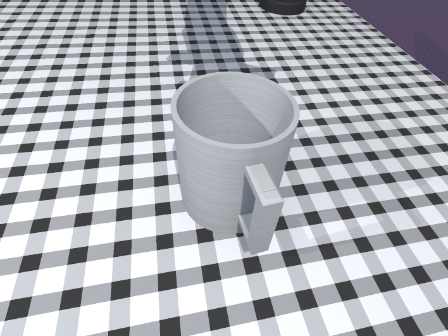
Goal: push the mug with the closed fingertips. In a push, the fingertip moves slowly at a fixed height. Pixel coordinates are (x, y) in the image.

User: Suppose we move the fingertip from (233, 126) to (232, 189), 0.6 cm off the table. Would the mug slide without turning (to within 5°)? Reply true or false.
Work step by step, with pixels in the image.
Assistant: In the image, it goes mostly down.
The center of mass is at (233, 167). Projected to the push's height, it's at (231, 194).
The push's line passes through the center of mass.
Pushing down, through the center of mass, slides it with almost no turn.
Answer: true
